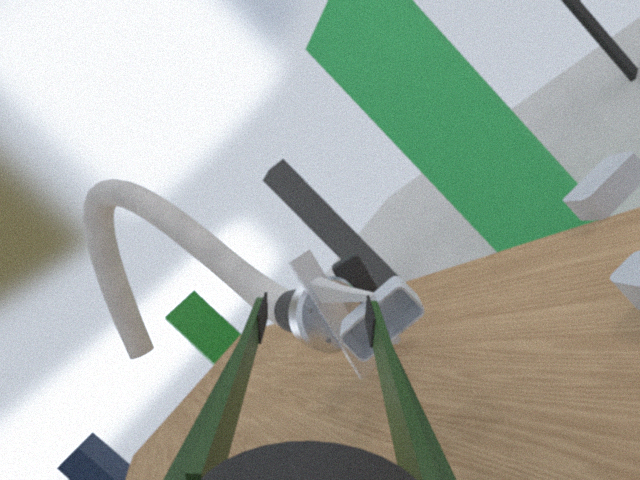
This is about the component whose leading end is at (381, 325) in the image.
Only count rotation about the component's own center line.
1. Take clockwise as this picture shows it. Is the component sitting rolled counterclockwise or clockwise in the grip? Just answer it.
Counterclockwise
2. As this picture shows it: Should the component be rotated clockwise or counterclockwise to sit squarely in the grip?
Clockwise
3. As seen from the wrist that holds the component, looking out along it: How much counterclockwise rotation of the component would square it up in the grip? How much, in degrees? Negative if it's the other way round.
13
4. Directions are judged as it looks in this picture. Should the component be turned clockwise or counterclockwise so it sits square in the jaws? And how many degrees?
Clockwise, 13 deg
